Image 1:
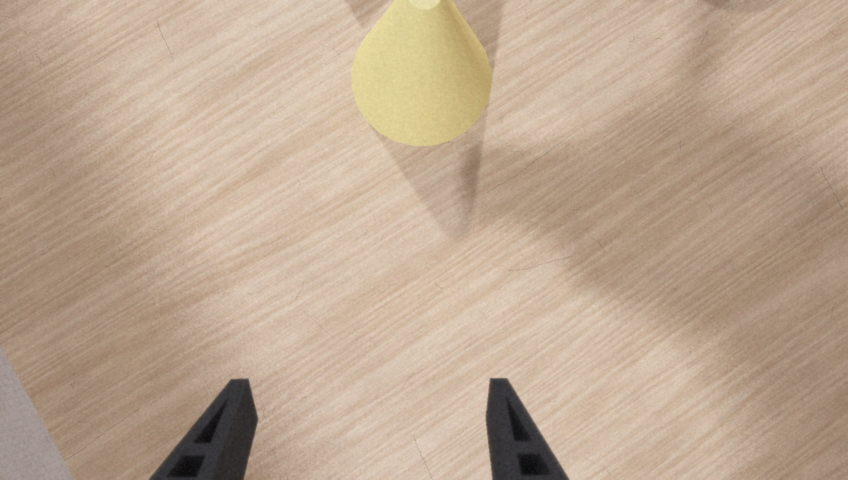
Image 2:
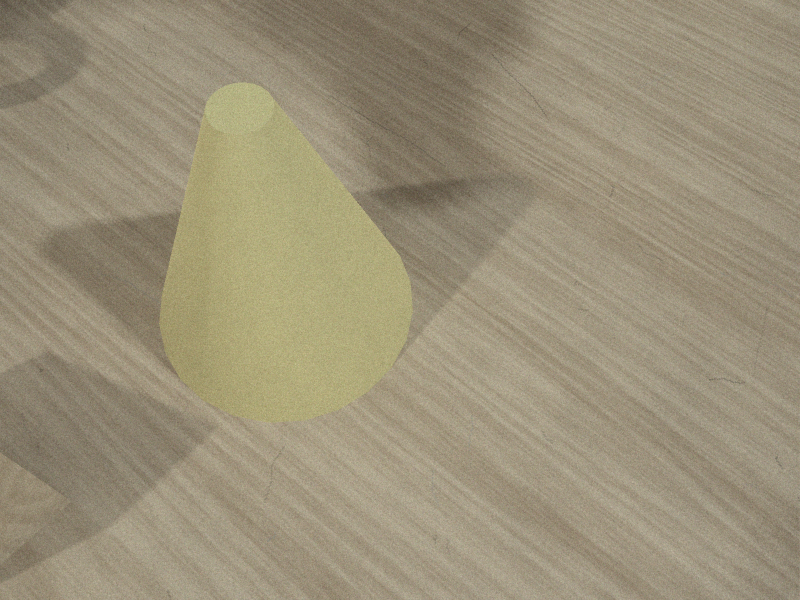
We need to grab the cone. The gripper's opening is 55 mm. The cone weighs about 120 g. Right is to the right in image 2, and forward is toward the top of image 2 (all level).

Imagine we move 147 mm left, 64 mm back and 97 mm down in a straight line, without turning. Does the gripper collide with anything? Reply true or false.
true
